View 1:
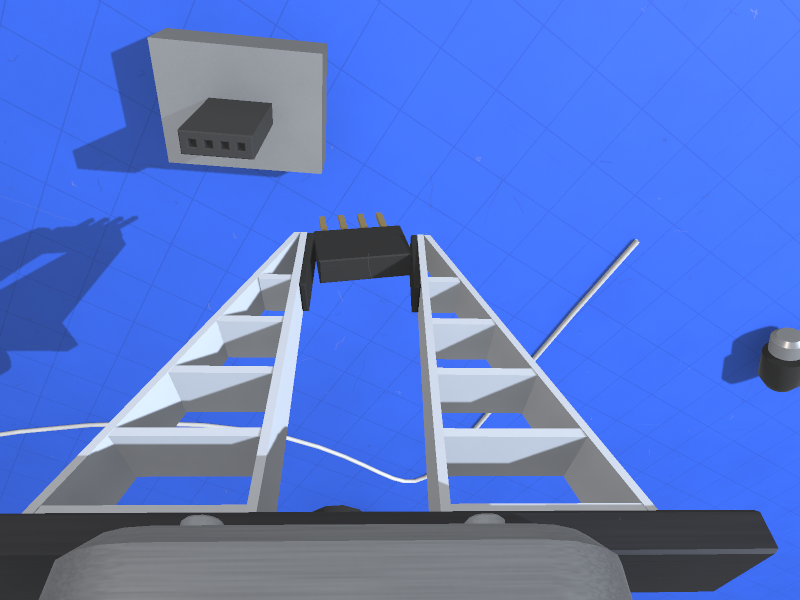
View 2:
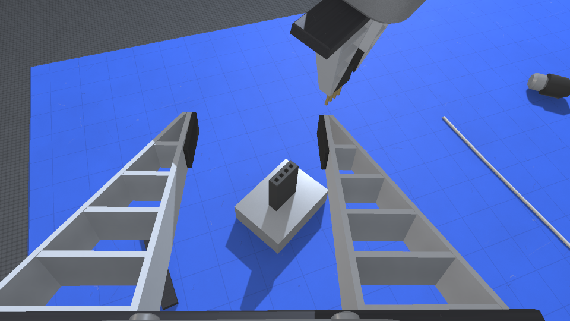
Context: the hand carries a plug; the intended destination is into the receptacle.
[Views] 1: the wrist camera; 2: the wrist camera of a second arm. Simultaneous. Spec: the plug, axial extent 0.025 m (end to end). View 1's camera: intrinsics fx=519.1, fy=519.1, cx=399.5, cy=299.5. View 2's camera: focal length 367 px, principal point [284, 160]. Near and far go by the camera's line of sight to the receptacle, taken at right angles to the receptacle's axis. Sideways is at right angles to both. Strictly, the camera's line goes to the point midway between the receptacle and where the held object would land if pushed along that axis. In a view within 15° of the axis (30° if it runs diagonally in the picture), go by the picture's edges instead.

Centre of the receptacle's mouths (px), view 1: [216, 145]
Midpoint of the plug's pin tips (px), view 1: [350, 216]
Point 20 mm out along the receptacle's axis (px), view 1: [198, 169]
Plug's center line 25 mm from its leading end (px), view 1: [366, 267]
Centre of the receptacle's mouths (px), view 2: [283, 172]
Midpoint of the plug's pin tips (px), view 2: [332, 99]
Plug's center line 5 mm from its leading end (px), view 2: [334, 93]
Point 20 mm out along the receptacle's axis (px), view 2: [284, 156]
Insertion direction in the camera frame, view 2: [-0.03, 0.56, 0.83]
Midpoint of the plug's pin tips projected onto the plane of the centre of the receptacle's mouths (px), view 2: [324, 136]
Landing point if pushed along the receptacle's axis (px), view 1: [356, 161]
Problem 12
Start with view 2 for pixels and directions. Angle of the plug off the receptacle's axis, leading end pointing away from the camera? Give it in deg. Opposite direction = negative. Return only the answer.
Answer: -9
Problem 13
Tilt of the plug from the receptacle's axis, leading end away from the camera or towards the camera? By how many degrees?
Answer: Towards, 9°
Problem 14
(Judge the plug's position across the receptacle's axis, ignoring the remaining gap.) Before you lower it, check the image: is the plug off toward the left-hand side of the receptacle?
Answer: No
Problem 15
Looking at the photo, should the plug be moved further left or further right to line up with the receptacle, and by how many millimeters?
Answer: Further left, 26 mm
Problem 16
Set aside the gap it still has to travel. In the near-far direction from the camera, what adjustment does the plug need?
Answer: Move it nearer the camera.
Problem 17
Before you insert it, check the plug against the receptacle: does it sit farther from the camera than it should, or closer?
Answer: Farther
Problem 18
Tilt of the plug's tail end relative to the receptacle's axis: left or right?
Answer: Right
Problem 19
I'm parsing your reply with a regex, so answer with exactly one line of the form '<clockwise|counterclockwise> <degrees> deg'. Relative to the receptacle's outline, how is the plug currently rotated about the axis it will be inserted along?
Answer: counterclockwise 3 deg
